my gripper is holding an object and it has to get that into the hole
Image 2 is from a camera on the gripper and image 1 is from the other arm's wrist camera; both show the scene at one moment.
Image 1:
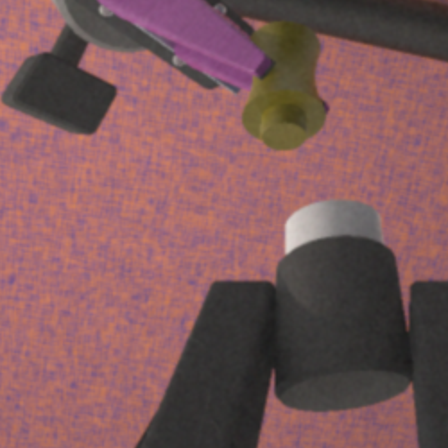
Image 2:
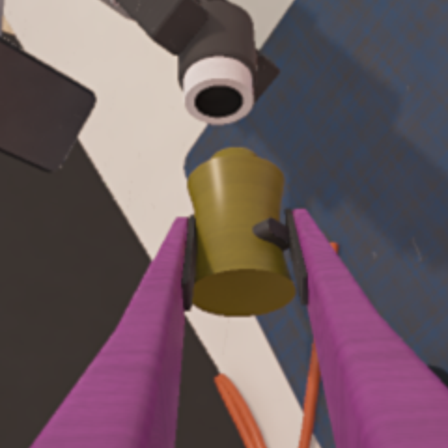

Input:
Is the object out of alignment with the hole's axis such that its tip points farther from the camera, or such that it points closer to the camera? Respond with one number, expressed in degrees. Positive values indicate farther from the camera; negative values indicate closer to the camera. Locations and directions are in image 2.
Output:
0
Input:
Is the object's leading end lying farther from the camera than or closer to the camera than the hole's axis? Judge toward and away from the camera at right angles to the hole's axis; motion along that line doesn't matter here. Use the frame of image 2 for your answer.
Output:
Closer
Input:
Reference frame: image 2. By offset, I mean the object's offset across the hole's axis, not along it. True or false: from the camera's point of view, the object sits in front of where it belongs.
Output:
True
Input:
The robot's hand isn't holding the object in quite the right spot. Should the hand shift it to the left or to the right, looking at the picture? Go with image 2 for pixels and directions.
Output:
It should shift it to the left.
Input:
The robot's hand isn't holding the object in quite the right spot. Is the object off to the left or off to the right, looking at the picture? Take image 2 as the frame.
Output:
It's off to the right.
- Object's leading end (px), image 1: [284, 137]
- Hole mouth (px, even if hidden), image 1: [333, 225]
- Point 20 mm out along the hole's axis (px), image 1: [326, 131]
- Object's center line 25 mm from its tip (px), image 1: [284, 58]
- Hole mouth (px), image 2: [218, 101]
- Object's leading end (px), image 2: [234, 162]
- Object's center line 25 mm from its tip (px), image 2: [240, 276]
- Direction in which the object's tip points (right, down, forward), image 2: [-0.02, -0.85, 0.53]
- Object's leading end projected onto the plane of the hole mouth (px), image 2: [229, 59]
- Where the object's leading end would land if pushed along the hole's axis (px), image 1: [284, 260]
